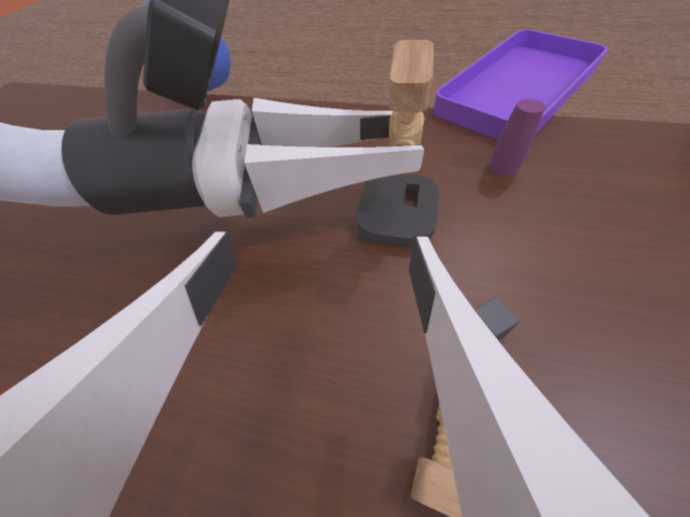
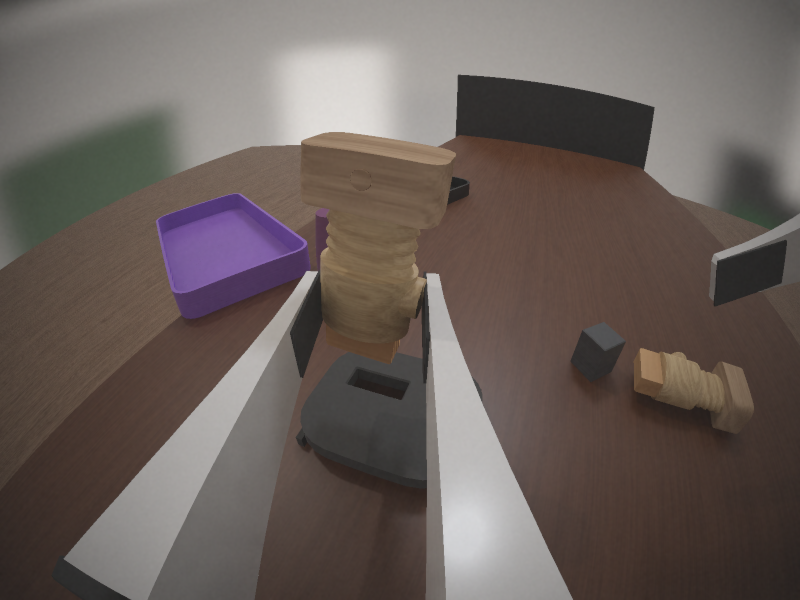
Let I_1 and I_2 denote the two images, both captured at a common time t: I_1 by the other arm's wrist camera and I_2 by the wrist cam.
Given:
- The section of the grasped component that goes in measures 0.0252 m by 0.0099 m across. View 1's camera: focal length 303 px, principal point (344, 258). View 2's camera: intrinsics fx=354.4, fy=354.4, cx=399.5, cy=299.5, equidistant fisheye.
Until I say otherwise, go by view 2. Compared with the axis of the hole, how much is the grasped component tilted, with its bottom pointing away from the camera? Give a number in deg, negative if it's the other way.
+3
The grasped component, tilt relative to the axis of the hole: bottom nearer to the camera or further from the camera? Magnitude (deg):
3° further
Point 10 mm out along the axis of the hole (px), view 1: (412, 184)
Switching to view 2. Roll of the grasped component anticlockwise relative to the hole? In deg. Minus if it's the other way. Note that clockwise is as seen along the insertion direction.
+3
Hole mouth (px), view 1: (411, 194)
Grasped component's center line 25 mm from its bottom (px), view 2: (366, 291)
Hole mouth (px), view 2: (378, 382)
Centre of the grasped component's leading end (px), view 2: (362, 346)
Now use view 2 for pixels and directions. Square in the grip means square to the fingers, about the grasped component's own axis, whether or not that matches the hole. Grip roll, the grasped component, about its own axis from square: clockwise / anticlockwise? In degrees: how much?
15° clockwise
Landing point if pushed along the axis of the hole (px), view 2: (367, 398)
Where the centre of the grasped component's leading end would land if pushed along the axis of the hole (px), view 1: (399, 192)
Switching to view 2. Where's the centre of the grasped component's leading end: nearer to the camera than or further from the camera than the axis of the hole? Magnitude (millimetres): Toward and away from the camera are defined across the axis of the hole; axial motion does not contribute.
8.5 mm nearer
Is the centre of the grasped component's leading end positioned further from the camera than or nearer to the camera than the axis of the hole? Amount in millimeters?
8.5 mm nearer
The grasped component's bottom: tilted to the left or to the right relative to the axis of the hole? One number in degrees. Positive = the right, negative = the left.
-6
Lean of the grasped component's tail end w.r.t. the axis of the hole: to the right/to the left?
Right
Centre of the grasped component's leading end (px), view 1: (402, 162)
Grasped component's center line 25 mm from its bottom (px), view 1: (405, 134)
